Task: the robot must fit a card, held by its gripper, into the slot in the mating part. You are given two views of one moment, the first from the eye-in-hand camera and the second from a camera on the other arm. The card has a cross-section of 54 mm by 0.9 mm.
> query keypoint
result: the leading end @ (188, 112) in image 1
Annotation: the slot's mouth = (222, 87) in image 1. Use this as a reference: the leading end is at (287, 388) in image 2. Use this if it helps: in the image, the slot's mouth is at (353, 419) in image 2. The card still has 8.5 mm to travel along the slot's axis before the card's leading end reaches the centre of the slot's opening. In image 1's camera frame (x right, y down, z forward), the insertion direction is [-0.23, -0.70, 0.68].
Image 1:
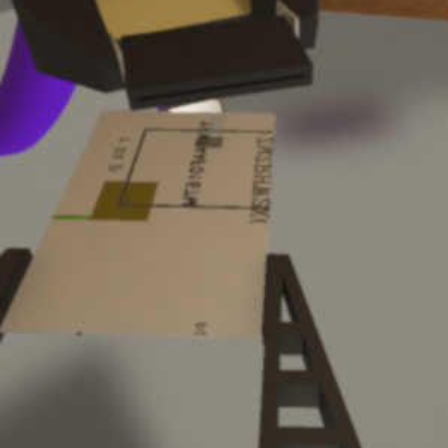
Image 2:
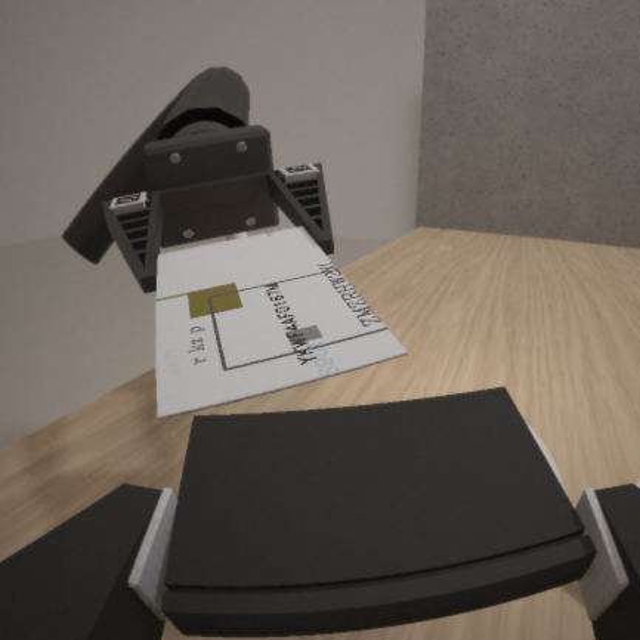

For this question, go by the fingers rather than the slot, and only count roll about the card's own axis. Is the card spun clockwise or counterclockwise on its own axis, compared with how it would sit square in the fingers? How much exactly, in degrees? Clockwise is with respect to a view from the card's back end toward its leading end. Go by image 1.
0 deg
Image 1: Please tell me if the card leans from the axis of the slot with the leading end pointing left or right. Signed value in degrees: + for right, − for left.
14
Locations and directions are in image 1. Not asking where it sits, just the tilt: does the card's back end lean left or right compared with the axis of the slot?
Left
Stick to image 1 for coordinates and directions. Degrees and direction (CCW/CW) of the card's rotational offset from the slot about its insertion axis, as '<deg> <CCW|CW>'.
2 CW
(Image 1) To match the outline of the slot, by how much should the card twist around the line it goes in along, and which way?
Anticlockwise, 2°.
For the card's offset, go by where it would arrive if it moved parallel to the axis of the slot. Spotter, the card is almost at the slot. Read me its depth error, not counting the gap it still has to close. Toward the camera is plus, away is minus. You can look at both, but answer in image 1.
-0.7 mm
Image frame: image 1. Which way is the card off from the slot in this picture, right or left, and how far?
Left, 12.5 mm
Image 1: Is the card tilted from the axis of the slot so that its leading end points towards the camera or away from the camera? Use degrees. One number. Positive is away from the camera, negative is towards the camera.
3
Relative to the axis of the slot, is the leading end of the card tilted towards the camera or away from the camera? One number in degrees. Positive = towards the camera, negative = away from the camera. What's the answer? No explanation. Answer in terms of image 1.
-3
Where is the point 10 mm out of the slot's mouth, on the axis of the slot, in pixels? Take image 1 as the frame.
(227, 103)
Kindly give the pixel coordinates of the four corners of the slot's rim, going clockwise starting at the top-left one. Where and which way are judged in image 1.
(140, 97), (300, 74), (300, 78), (141, 100)
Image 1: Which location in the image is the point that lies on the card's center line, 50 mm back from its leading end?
(160, 218)
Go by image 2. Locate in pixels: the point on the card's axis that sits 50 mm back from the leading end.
(246, 283)
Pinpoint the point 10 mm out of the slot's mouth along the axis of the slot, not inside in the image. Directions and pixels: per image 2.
(347, 386)
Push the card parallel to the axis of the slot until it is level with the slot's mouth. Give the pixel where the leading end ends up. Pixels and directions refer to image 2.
(287, 416)
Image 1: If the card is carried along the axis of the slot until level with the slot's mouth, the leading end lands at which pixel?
(185, 99)
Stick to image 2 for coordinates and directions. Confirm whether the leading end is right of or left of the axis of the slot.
Left
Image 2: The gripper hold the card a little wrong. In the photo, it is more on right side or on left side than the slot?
Left side
